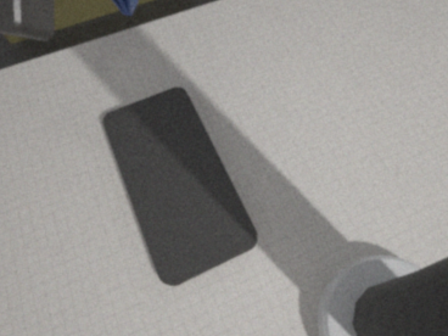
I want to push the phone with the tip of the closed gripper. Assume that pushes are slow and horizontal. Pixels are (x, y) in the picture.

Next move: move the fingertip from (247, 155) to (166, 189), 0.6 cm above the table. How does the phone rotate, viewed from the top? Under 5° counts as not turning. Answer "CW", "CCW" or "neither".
CW
